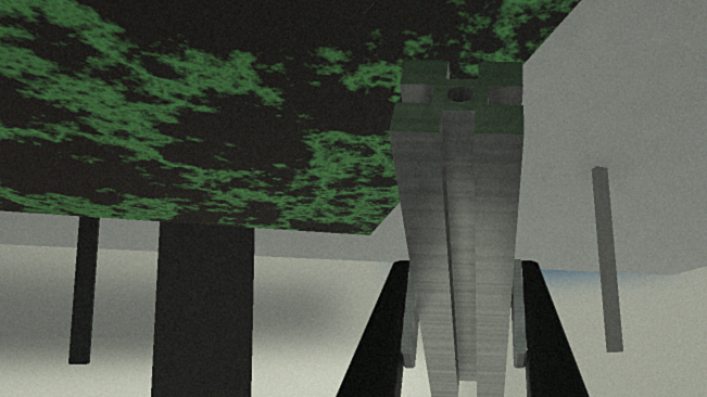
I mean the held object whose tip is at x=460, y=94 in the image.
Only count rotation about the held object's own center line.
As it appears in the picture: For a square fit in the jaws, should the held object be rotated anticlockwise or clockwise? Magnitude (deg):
Anticlockwise, 2 deg
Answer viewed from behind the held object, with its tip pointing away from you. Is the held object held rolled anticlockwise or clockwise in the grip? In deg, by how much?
Anticlockwise, 2 deg
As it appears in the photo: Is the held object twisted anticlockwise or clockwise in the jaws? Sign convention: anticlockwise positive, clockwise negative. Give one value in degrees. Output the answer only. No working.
-2
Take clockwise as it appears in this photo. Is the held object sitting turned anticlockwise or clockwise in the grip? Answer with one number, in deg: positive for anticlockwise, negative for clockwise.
-2
